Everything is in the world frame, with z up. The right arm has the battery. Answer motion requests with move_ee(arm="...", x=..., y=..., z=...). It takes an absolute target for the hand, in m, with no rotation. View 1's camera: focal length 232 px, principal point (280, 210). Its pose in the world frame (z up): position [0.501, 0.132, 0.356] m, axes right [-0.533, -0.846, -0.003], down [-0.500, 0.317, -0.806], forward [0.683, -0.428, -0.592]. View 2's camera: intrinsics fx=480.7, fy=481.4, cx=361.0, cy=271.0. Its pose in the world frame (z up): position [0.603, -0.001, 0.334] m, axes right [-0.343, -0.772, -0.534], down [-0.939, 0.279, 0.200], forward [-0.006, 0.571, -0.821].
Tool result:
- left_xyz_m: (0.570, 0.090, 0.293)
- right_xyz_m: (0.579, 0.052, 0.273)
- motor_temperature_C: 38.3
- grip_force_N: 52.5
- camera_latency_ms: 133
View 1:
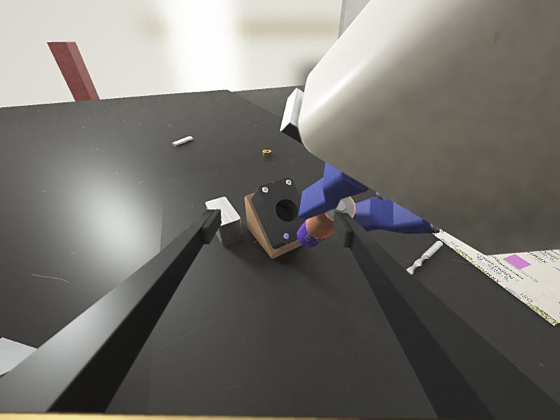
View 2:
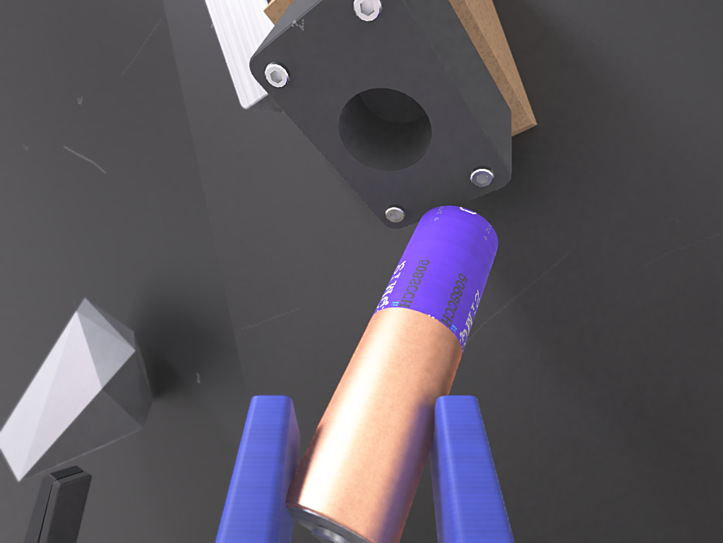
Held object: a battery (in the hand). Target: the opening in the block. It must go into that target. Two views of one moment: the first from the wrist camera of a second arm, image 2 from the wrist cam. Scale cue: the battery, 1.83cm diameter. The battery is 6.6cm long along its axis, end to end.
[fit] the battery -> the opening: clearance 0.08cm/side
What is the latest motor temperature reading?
38.3 C

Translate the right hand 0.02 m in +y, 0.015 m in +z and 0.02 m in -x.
move_ee(arm="right", x=0.559, y=0.072, z=0.288)
